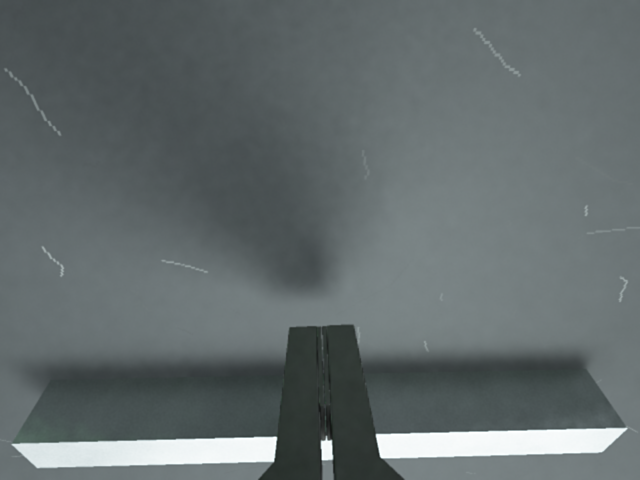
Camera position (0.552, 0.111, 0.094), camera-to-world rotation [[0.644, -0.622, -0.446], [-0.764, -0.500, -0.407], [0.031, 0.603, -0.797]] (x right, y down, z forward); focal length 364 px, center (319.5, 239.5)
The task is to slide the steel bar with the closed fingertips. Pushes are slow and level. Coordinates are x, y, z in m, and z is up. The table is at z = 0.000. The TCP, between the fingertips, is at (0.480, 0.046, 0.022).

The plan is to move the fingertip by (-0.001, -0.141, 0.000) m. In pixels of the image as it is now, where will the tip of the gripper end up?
(546, 459)

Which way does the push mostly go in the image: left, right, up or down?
right

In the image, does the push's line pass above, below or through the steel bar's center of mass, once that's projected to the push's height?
Above it

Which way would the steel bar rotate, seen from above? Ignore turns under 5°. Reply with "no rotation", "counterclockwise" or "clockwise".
clockwise

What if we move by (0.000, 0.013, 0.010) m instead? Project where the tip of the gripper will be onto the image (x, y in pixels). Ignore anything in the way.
(289, 356)

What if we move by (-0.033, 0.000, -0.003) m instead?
(263, 383)
